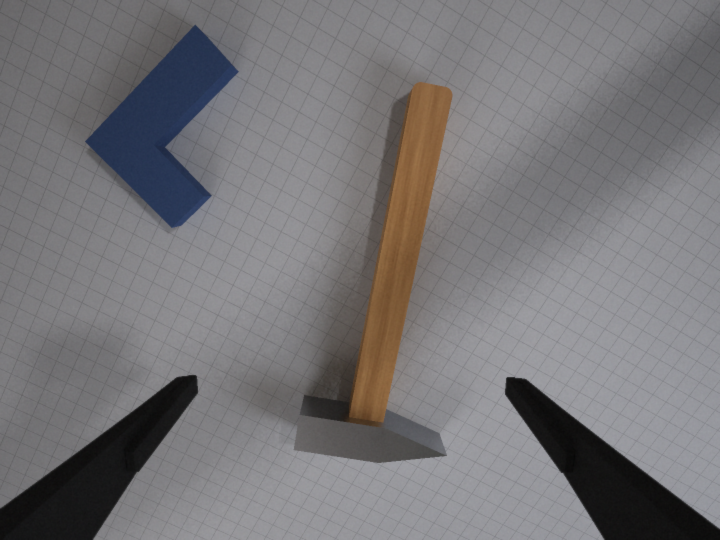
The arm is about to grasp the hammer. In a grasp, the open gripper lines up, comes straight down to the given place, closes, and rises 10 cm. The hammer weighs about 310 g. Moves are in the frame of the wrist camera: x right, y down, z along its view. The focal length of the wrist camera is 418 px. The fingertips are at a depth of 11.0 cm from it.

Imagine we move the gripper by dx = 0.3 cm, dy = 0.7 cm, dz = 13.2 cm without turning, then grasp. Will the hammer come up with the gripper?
Yes

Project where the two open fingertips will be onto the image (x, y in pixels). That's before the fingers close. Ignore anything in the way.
(291, 334) and (431, 335)

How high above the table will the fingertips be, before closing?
0.7 cm
